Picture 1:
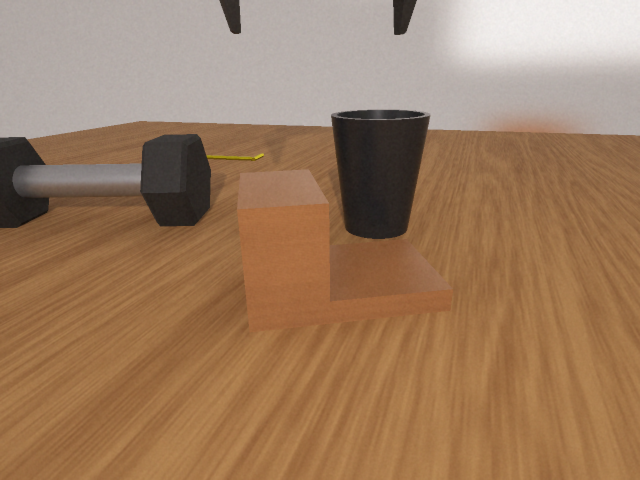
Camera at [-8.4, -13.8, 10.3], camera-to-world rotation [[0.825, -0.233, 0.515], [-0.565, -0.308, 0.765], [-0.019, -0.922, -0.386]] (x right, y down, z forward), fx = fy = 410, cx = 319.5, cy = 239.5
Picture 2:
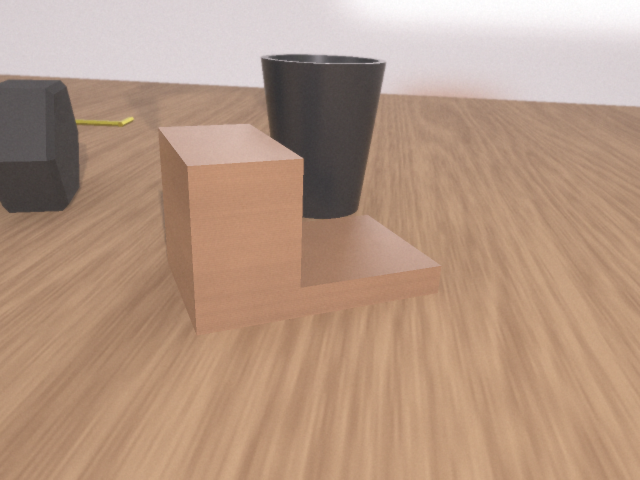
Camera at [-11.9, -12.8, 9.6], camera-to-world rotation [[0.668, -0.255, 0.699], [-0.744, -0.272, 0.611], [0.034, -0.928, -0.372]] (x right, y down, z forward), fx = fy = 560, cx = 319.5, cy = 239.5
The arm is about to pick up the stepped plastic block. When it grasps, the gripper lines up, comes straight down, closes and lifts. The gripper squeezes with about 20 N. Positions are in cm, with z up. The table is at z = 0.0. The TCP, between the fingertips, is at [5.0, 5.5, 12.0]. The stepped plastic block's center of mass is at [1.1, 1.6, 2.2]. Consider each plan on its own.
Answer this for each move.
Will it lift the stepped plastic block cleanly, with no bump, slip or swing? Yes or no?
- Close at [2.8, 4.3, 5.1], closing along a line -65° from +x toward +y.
No
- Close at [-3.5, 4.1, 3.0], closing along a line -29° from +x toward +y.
No
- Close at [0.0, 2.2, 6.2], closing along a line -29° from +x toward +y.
No
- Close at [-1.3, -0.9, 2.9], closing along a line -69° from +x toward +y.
No
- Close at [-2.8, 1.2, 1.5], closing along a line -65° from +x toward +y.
No
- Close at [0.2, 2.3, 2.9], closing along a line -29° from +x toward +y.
Yes
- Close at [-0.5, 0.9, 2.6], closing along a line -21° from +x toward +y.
Yes
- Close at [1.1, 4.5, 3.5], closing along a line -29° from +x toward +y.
Yes
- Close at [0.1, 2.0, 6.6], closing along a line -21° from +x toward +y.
No
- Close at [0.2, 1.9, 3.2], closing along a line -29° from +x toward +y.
Yes
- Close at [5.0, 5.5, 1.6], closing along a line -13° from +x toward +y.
No
